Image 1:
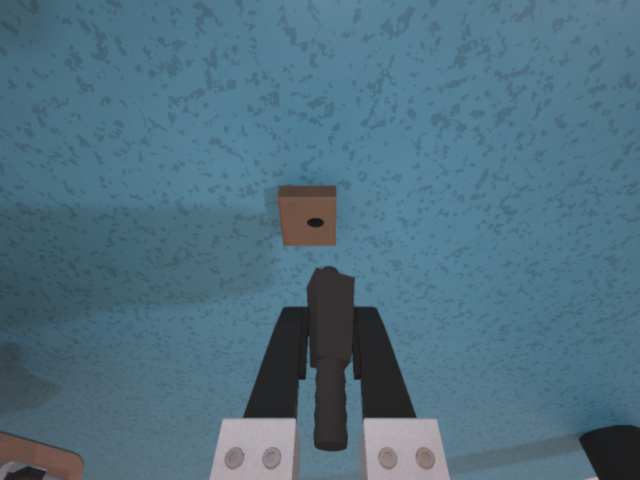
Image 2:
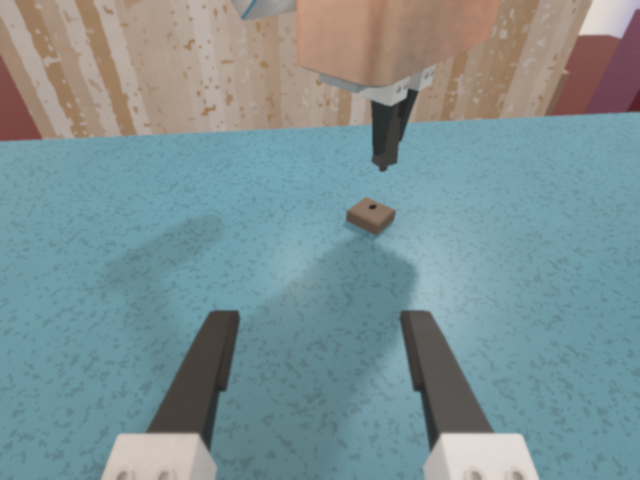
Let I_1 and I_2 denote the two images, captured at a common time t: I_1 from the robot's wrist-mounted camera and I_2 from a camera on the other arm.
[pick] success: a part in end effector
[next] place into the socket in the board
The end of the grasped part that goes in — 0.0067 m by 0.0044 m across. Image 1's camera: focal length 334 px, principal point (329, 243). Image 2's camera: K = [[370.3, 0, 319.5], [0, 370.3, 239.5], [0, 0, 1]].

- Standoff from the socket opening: 28.4 mm
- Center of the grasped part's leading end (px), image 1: (330, 269)
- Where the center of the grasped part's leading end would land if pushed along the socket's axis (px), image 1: (330, 223)
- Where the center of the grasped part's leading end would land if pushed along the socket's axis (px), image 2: (377, 203)
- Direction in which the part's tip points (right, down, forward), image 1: [0.00, -0.66, 0.75]
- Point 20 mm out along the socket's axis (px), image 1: (313, 253)
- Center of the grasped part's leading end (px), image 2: (382, 170)
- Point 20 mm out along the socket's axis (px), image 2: (376, 184)
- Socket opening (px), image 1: (315, 222)
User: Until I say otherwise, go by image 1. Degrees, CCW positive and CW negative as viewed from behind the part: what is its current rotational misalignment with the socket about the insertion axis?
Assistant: -20°
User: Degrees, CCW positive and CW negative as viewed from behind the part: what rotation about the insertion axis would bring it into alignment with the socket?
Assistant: 20°
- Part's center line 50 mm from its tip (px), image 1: (330, 405)
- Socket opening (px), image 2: (372, 206)
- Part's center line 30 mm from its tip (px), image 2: (389, 130)
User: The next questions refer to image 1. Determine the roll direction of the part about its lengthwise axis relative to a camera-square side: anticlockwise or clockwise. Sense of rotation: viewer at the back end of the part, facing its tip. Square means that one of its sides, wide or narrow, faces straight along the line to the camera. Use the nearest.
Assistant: Clockwise
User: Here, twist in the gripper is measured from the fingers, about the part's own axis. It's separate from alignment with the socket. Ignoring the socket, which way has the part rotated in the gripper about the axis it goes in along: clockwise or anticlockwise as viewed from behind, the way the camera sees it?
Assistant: clockwise
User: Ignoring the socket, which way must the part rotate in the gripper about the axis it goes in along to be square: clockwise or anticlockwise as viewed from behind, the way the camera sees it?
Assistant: anticlockwise
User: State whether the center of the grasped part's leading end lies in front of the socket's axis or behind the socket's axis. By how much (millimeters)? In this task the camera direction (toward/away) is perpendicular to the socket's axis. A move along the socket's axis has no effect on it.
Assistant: Behind, 0.1 mm
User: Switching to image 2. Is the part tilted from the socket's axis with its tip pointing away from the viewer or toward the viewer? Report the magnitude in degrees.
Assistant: 0°
